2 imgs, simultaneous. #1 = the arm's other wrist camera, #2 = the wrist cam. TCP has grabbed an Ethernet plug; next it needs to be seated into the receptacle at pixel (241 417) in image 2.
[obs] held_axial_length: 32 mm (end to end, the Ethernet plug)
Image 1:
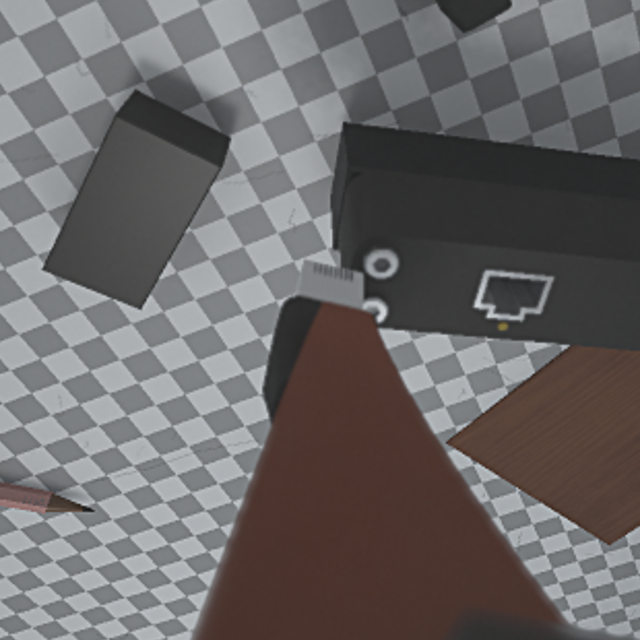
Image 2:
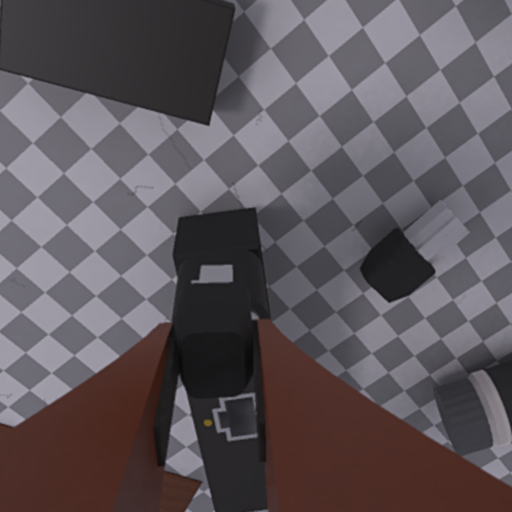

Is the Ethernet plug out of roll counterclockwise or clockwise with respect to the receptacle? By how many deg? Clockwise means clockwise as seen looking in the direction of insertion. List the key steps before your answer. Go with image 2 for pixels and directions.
Across its tip, its midline runs from [197, 290] to [238, 289]
Matched to the receptacle, that would run from [198, 292] to [238, 287]
So it's rolled about 6° clockwise
Final answer: 6° clockwise

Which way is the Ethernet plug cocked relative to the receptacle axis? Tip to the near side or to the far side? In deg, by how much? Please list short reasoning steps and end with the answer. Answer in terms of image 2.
If it were straight, the Ethernet plug would be seen about 28° from end-on
It's seen about 24° from end-on
Its tail end leans 28 - 24 = 4° to the near side, so its tip points to the far side
Final answer: 4° to the far side

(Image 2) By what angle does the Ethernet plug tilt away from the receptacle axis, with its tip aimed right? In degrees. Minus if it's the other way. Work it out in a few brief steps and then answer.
Tip at [218, 289]
30 mm back along its center line: [214, 359]
If it were straight, that would be at [217, 370]
The difference has a component of 2.2 px left
At about 5.76 px/mm, that's 2.2 / 5.76 = 0.4 mm
Its tail end leans asin(0.4 / 30) = 1° that way, so its tip points right
Final answer: 1

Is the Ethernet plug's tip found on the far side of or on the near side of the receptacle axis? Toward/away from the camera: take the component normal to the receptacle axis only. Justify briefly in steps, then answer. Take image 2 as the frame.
Image 2: tip at [218, 289], receptacle at [241, 417]
Image 1: tip at [329, 279], receptacle at [513, 292]
Let g be the gap along the axis, d the offset away from image 2's camera, and s the offset to the right in image 2
s ≈ -4.9 mm
In image 2 it looks -27.7 mm out along the axis: 0.64 g + 0.77 d + 0.02 s = -27.7
In image 1 it looks -30.7 mm across the axis (right is positive): 0.73 d + 0.68 s = -30.7
Solving: g = 2.0 mm, d = -37.5 mm
Final answer: Near side
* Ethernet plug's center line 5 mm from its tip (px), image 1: [328, 295]
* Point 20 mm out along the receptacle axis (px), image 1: [547, 364]
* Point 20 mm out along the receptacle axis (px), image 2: [244, 475]
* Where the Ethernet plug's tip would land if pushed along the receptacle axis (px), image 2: [218, 286]
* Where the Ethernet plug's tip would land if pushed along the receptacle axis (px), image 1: [329, 274]

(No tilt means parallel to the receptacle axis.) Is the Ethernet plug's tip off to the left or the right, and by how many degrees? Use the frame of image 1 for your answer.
The right, 4°
